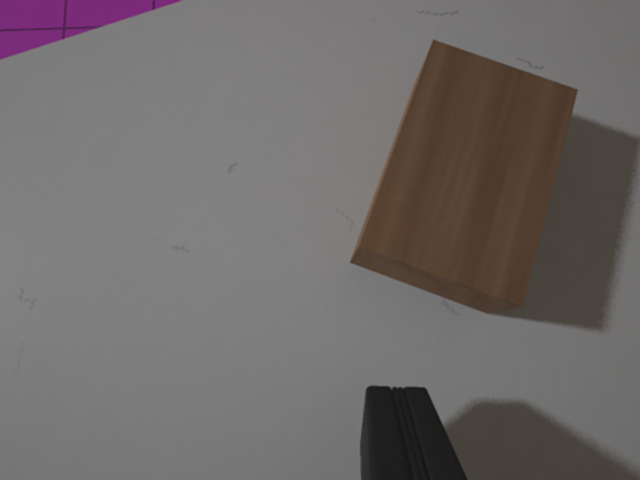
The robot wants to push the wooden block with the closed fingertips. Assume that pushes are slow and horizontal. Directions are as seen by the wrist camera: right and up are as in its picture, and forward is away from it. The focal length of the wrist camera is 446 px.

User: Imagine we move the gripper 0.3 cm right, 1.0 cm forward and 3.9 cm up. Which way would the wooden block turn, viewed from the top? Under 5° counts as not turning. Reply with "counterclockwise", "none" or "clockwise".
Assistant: clockwise

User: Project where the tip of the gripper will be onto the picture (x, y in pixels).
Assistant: [400, 226]

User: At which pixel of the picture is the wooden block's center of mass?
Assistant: [460, 178]

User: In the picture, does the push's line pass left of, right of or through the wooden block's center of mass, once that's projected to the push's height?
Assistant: Left of it
